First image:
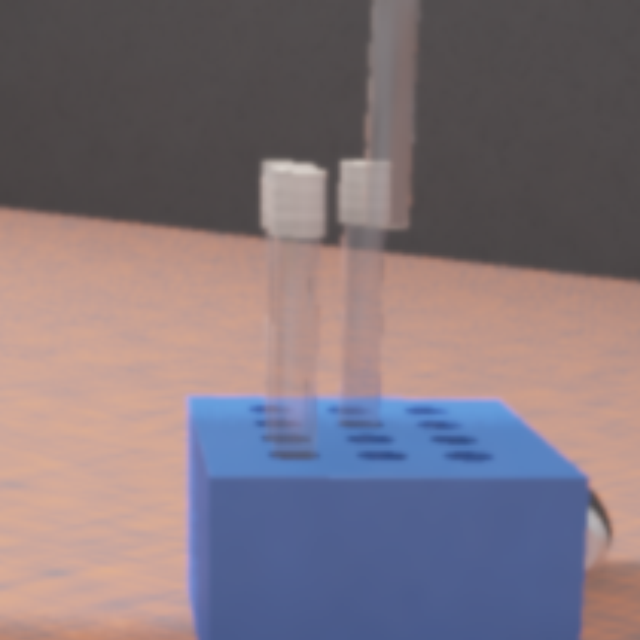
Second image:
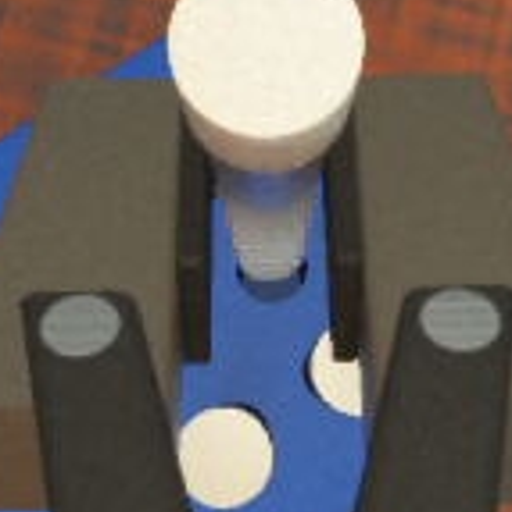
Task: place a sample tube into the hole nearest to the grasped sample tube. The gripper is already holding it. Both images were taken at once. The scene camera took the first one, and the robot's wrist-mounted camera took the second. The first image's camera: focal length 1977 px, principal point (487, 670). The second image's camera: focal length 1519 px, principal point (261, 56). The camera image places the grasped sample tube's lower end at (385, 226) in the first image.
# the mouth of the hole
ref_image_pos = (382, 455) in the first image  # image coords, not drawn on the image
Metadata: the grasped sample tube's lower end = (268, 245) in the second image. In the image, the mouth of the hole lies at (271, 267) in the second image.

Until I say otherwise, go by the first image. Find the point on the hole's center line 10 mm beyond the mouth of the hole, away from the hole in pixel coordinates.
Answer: (383, 403)

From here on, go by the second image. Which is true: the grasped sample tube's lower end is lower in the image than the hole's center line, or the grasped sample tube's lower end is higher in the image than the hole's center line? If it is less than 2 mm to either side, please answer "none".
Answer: none

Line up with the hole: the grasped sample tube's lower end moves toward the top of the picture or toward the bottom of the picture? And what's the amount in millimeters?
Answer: 0.7 mm up

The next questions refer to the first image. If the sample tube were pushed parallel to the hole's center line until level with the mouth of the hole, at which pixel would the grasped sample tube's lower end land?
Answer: (379, 455)

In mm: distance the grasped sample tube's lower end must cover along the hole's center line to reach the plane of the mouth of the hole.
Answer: 42.2 mm

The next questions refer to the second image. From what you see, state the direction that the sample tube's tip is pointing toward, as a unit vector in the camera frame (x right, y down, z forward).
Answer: [0.01, 0.23, 0.97]

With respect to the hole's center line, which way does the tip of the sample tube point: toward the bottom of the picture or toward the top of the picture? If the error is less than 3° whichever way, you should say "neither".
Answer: neither

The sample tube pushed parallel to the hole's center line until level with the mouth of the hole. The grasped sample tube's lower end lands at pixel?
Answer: (269, 272)

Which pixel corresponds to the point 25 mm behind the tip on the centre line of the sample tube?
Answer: (268, 216)

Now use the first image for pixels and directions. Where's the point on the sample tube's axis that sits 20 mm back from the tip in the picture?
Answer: (390, 112)

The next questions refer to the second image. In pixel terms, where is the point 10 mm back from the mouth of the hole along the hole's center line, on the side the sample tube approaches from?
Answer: (271, 261)

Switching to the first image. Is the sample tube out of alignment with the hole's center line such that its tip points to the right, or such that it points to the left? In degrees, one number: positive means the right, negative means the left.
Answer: -1
